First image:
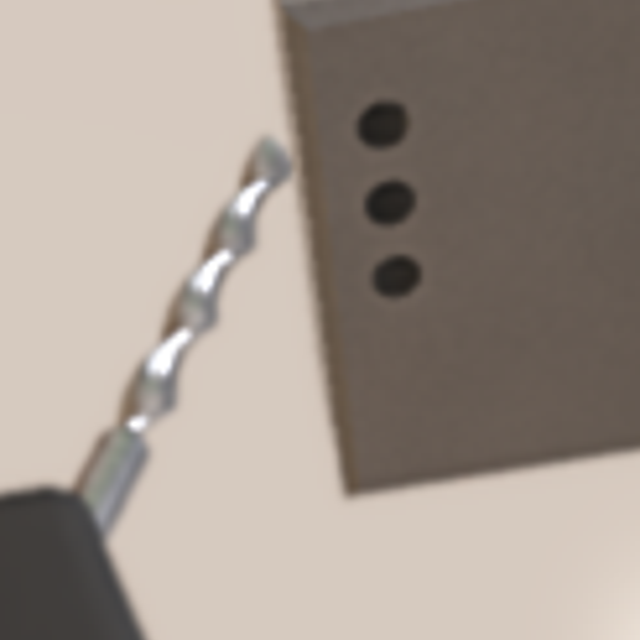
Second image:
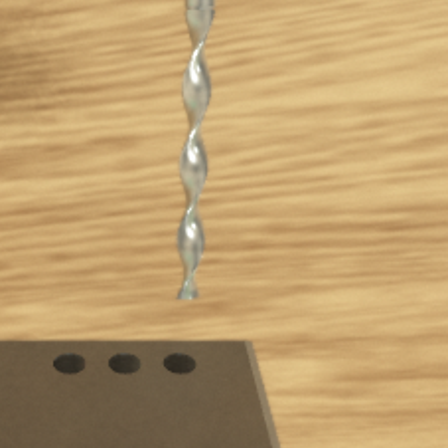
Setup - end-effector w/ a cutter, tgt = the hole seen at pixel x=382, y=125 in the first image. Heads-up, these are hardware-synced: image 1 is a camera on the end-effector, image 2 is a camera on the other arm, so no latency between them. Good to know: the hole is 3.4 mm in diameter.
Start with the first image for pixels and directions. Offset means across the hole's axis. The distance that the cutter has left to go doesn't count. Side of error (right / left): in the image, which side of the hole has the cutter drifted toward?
Left
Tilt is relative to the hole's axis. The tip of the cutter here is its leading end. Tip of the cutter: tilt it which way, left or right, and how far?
21.3° to the left
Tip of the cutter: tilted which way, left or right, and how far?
21.3° to the right
